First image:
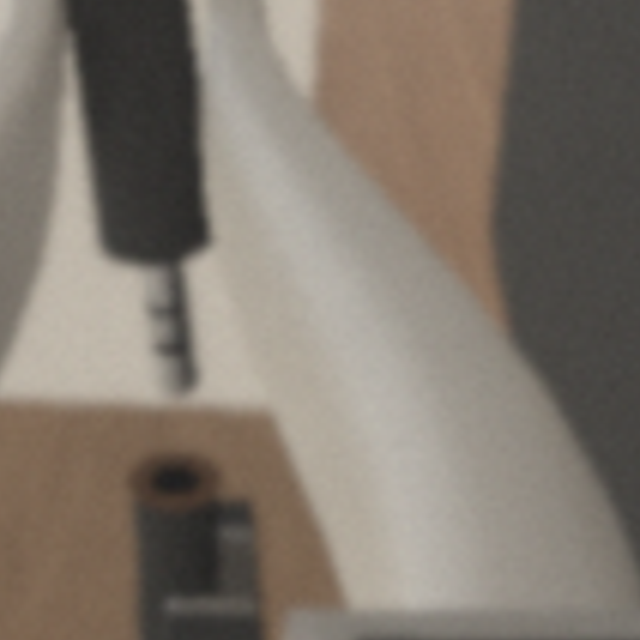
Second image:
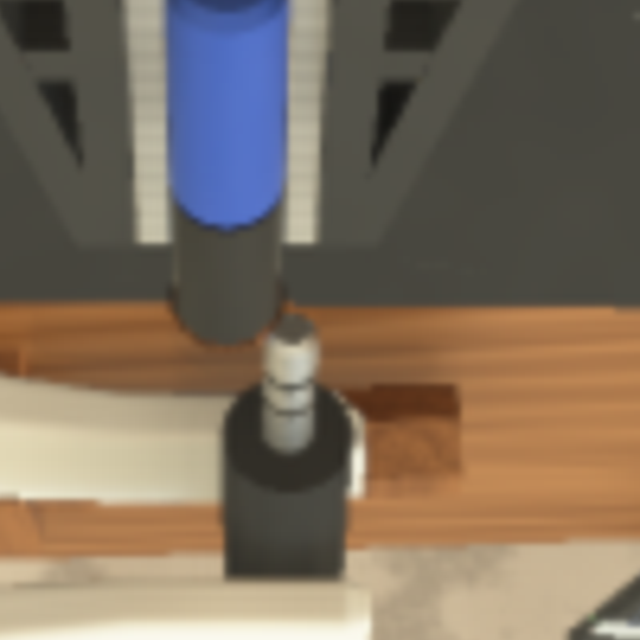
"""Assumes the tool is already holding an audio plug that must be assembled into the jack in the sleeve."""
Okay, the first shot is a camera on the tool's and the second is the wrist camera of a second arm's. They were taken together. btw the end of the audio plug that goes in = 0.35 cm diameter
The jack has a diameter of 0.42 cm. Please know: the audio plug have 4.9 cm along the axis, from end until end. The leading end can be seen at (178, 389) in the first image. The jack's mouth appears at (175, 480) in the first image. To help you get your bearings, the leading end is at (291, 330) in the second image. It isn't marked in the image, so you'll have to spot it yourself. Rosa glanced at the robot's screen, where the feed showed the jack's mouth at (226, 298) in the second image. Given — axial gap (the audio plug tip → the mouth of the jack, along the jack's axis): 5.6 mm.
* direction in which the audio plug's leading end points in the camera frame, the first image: [0.11, 0.93, 0.34]
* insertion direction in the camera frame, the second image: [0.00, -0.50, -0.86]
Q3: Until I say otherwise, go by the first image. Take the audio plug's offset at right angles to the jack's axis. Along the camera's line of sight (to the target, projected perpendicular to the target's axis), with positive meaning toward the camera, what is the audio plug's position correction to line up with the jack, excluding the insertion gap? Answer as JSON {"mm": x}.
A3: {"mm": 4.4}
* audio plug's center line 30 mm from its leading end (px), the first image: (134, 51)
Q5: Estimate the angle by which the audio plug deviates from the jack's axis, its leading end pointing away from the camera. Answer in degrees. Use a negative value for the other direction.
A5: 0
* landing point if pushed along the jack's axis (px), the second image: (293, 292)
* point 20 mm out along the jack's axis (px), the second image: (226, 425)
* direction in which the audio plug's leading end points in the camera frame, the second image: [0.00, -0.58, -0.81]
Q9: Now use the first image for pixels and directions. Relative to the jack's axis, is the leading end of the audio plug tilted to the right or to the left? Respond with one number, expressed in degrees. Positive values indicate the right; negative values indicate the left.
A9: 5
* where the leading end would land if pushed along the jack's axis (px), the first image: (180, 448)
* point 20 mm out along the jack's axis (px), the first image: (170, 259)
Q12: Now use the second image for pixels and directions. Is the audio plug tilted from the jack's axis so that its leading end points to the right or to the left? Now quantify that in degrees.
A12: 0°
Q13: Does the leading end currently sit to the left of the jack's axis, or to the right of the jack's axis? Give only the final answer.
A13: right
